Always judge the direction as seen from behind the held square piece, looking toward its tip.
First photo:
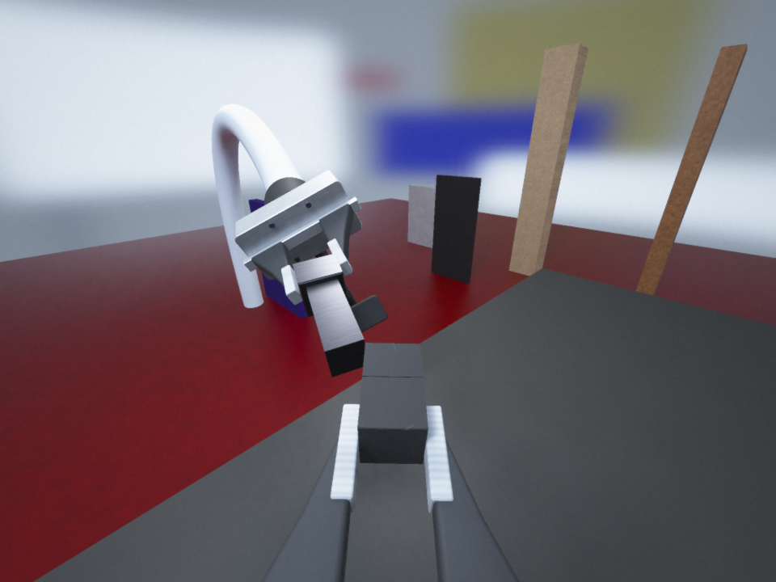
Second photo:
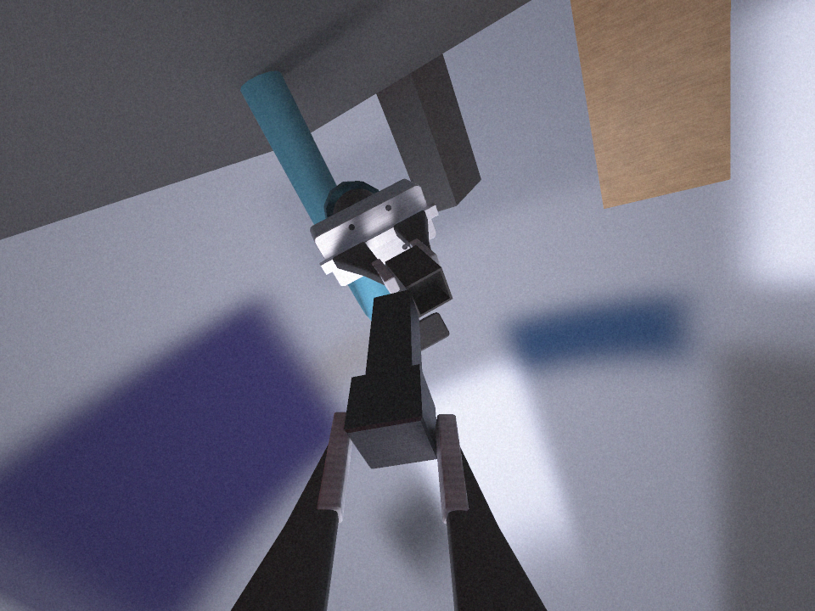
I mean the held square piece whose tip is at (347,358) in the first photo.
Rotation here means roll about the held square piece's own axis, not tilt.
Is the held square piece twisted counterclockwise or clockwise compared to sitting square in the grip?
counterclockwise
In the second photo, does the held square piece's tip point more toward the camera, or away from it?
away
